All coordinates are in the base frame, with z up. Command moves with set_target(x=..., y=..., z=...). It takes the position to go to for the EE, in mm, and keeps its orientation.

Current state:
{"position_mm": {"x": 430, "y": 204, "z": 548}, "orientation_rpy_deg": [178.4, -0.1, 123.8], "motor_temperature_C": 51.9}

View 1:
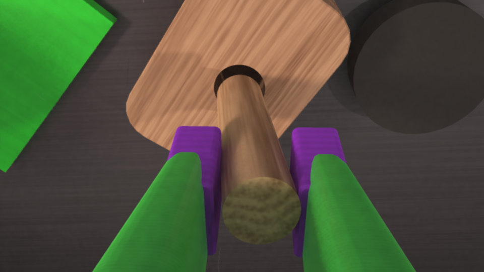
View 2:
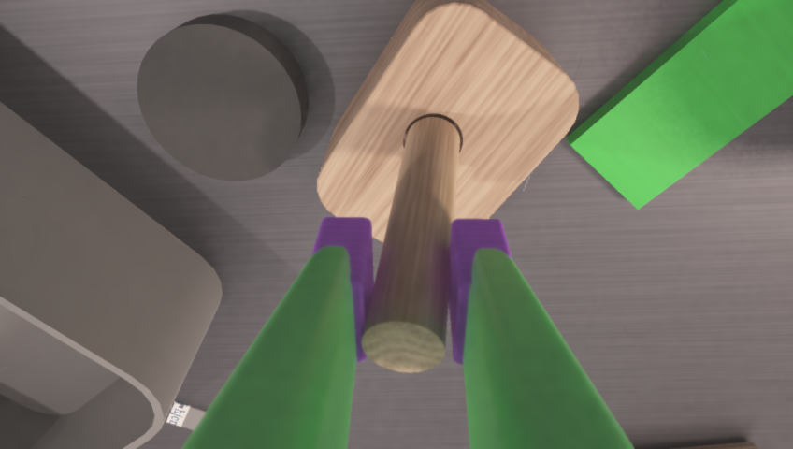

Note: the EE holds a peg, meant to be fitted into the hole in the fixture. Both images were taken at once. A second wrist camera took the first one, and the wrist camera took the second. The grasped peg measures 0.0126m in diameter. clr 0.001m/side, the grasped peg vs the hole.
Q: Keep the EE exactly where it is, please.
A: set_target(x=430, y=204, z=548)
